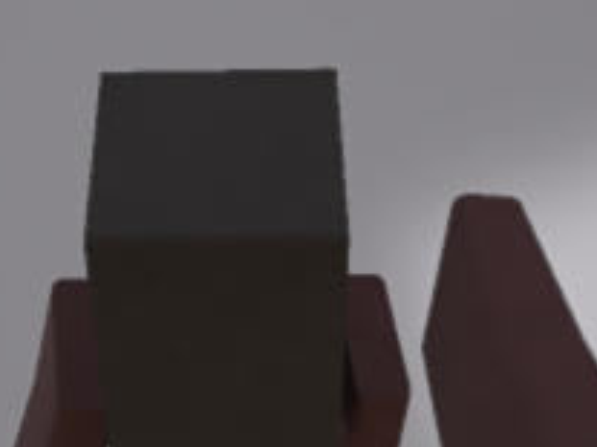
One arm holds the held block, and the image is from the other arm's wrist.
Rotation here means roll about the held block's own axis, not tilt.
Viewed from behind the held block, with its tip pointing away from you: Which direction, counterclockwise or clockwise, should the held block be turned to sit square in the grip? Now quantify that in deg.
Clockwise, 7°
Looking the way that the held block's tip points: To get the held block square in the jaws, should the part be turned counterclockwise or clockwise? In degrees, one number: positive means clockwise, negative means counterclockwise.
7
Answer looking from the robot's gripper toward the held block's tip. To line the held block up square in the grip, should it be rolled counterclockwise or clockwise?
Clockwise
